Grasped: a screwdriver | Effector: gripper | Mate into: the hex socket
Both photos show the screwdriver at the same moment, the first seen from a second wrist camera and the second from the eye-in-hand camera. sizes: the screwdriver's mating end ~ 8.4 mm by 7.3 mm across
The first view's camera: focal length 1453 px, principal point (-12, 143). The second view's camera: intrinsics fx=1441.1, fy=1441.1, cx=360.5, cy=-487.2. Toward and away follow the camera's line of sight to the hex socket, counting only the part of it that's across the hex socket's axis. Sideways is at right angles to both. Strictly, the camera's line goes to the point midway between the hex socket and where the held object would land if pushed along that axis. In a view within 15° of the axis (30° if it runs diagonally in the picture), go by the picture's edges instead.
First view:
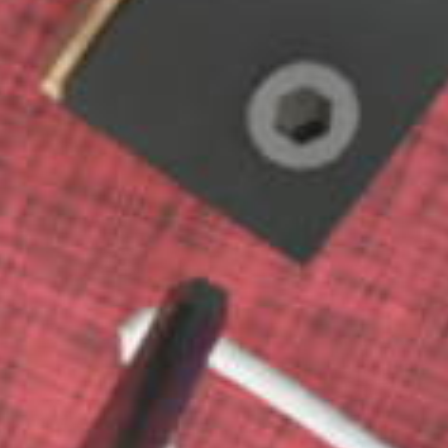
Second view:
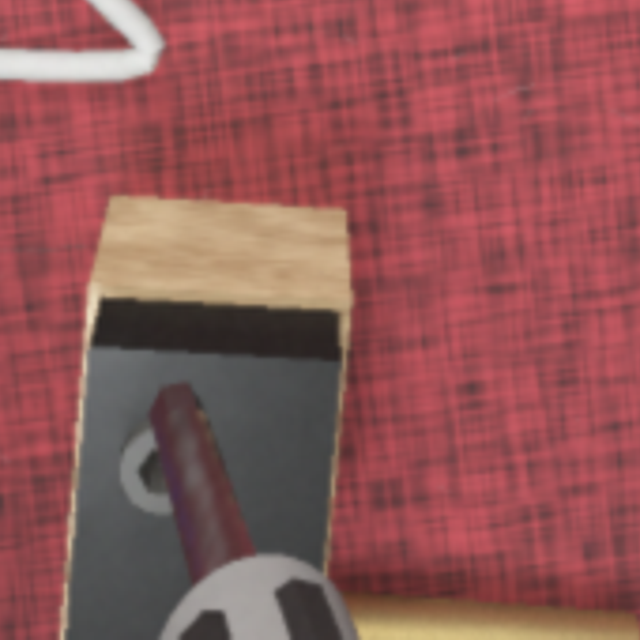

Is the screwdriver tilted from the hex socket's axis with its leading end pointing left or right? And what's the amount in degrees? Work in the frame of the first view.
right, 16°

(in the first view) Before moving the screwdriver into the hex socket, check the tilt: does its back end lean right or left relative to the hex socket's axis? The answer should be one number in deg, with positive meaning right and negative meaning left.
-16

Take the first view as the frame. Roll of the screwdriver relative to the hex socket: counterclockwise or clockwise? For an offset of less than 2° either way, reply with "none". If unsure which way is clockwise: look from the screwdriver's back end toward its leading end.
counterclockwise

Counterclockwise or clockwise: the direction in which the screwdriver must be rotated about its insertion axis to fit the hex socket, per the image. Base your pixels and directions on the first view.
clockwise

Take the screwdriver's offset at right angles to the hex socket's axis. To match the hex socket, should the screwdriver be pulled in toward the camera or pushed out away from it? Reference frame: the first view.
Pulled in
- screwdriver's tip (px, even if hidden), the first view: (200, 302)
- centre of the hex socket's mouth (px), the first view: (303, 115)
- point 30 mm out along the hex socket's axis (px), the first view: (342, 171)
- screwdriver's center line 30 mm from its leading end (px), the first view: (146, 406)
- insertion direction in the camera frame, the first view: [0.05, -0.24, 0.97]
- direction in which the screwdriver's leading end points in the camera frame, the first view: [0.33, -0.29, 0.90]
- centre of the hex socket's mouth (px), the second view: (163, 472)
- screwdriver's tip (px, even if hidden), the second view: (175, 407)
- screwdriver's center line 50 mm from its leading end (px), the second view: (231, 593)
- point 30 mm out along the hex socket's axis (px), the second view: (145, 615)
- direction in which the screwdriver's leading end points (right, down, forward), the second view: [-0.26, 0.14, 0.96]
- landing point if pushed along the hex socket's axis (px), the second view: (185, 325)
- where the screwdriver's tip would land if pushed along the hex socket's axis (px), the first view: (187, 252)

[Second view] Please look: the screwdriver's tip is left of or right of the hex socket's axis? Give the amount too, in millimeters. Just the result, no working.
right, 1 mm
